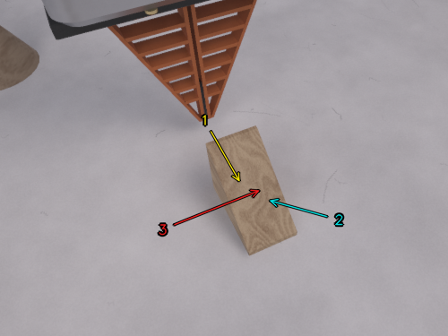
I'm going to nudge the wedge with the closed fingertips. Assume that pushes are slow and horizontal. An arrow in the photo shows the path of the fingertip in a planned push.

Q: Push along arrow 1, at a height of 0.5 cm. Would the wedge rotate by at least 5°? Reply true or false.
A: false
